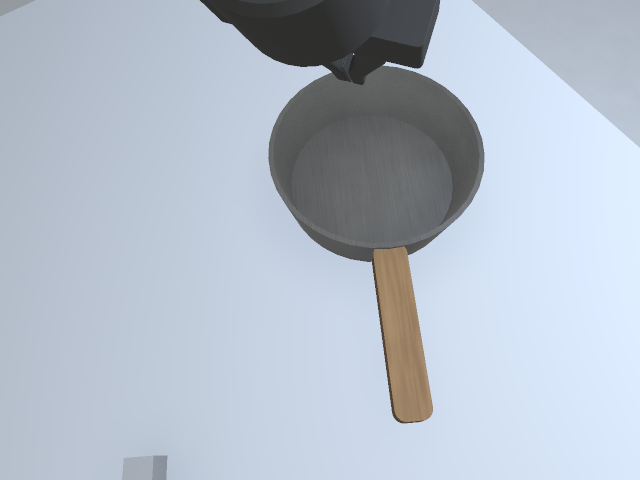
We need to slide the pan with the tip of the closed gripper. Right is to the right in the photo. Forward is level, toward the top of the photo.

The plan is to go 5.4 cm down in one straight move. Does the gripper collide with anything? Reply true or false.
false
